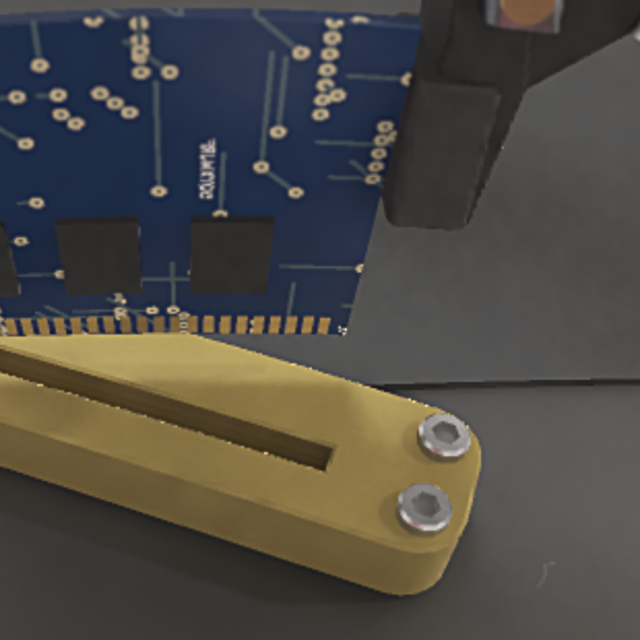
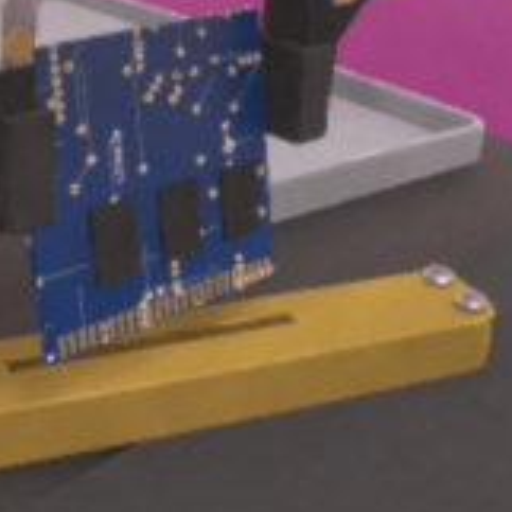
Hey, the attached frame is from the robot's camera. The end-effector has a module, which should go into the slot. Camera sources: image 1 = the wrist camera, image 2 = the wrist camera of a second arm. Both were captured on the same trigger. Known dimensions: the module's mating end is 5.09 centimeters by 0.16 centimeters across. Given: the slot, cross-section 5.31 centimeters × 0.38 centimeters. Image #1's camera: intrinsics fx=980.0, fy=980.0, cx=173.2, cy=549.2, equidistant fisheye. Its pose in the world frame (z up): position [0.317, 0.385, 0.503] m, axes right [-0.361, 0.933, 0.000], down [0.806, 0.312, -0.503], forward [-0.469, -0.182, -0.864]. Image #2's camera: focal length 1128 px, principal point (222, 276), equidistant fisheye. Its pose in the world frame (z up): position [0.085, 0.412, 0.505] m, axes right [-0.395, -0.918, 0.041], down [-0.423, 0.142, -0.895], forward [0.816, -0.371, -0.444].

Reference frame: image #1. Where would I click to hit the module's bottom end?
(138, 329)
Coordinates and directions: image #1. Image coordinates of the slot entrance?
(127, 395)
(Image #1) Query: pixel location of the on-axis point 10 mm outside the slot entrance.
(123, 342)
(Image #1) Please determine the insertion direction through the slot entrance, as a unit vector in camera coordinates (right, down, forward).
[0.00, 0.50, 0.86]
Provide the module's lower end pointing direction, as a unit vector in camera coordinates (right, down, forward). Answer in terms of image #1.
[0.01, 0.35, 0.94]
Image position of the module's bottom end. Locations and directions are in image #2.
(167, 316)
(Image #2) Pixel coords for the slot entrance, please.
(155, 340)
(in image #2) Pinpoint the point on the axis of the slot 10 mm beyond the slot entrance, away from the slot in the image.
(156, 289)
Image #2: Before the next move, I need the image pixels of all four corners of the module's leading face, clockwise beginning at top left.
(46, 362), (265, 274), (272, 276), (52, 365)
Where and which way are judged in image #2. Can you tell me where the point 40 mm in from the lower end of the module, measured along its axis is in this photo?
(146, 82)
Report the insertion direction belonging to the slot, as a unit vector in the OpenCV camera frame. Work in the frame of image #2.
[-0.04, 0.89, 0.44]
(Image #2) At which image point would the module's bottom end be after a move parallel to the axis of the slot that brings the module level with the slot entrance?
(166, 353)
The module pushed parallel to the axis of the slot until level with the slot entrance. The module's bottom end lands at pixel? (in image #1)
(140, 367)
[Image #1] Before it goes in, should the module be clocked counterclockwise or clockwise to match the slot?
clockwise
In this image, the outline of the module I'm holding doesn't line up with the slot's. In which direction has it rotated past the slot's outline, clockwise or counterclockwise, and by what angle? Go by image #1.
Counterclockwise, 21.2°.
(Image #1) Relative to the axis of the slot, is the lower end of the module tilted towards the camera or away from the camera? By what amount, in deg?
Away, 9.4°
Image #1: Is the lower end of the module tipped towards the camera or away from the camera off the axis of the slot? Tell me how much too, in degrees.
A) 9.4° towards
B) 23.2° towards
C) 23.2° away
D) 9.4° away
D
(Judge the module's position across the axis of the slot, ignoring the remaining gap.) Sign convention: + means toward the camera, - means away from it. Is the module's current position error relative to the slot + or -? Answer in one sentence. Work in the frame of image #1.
The error is -.
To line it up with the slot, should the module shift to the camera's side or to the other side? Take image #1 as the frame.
the camera's side
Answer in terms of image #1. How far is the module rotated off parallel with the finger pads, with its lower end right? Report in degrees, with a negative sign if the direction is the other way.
0.4
